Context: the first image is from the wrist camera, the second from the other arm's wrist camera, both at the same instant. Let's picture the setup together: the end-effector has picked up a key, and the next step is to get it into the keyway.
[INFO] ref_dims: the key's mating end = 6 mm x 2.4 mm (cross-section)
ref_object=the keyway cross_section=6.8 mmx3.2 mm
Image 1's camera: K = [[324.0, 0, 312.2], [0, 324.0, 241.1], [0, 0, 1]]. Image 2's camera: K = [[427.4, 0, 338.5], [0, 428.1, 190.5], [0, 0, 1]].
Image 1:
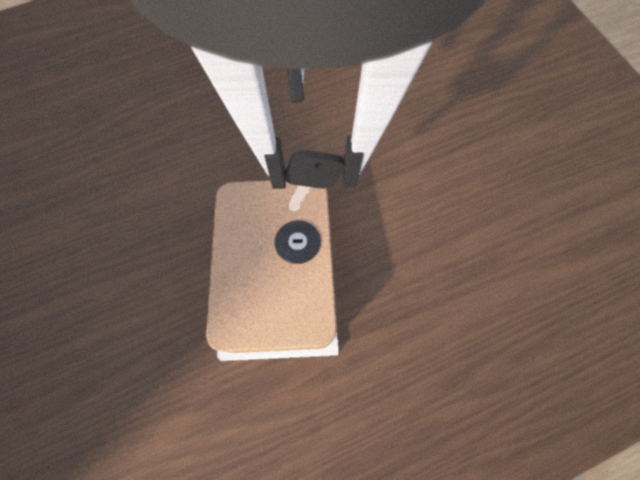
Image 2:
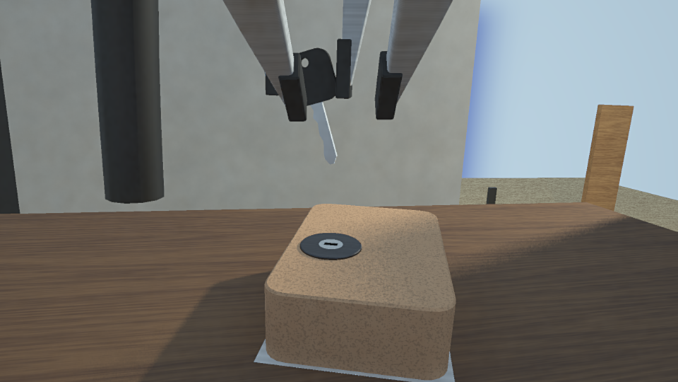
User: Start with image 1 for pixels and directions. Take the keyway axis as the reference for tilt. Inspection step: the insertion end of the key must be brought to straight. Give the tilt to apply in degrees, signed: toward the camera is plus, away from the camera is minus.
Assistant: 4°
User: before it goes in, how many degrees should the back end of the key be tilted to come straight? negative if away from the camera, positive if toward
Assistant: -4°
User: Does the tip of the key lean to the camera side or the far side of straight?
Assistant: It leans to the far side, by 4°.
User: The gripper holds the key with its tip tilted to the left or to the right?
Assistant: The tip is tilted to the left.
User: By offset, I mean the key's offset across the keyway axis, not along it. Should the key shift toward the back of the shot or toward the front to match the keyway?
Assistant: Toward the front
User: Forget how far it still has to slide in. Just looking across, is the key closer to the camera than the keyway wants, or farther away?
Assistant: farther away
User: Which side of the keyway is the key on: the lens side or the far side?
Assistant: the far side
